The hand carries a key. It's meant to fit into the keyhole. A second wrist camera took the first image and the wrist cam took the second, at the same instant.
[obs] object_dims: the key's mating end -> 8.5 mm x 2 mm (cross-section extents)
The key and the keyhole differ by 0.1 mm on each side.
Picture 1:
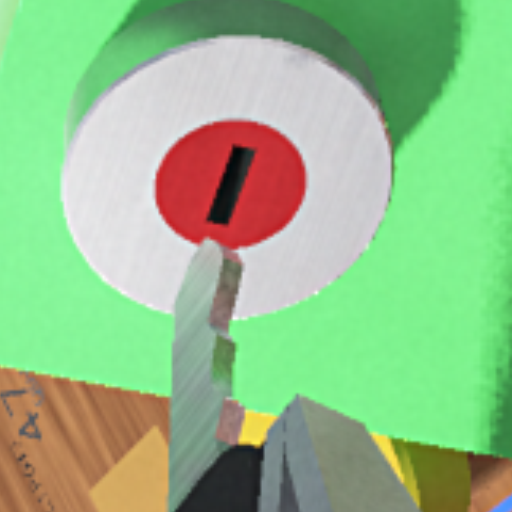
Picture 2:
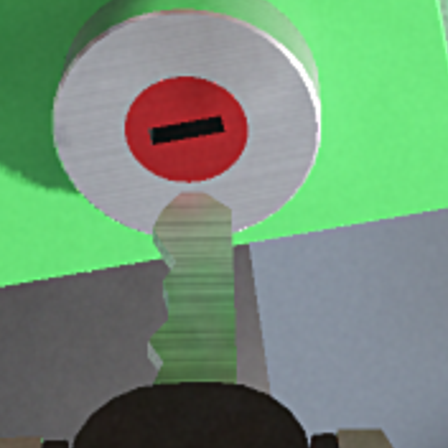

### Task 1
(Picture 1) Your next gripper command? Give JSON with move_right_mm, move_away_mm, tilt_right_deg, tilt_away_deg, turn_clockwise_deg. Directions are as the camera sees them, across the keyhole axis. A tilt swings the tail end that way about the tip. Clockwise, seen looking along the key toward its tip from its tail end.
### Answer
{"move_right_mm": 2.7, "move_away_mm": 0.4, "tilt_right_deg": 4, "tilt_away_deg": -1, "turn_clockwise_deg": -13}
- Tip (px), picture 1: (208, 252)
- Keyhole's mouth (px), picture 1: (230, 185)
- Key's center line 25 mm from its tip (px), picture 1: (207, 471)
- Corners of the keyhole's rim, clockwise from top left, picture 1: (233, 144), (256, 149), (228, 225), (205, 221)
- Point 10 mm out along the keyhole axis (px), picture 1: (239, 252)
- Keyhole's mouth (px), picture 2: (186, 130)
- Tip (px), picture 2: (192, 199)
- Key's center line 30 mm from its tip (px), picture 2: (190, 416)
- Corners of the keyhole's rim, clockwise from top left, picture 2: (147, 128), (220, 115), (225, 131), (152, 145)
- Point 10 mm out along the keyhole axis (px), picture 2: (180, 182)
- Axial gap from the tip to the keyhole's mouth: 0.0098 m
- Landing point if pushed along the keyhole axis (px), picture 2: (197, 147)
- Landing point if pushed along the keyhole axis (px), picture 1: (202, 185)
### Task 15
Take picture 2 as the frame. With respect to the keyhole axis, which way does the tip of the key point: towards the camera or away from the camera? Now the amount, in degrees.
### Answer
Towards, 2°
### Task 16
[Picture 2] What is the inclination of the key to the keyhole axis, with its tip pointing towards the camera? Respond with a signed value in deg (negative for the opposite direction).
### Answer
2
